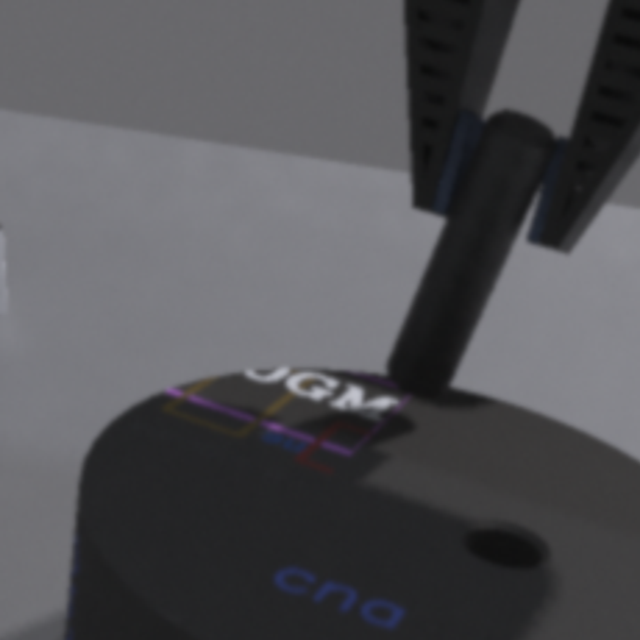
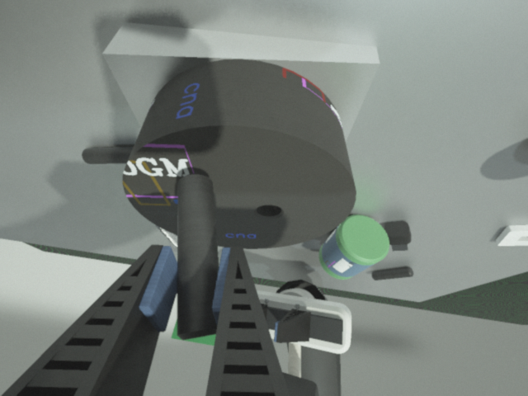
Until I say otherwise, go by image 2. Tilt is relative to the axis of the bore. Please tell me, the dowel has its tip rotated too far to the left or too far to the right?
Too far to the left.

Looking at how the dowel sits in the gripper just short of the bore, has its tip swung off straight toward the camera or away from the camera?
Its tip has swung 1.7° toward the camera.

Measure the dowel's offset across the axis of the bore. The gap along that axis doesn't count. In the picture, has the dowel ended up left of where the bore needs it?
Yes

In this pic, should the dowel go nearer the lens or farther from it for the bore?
Farther
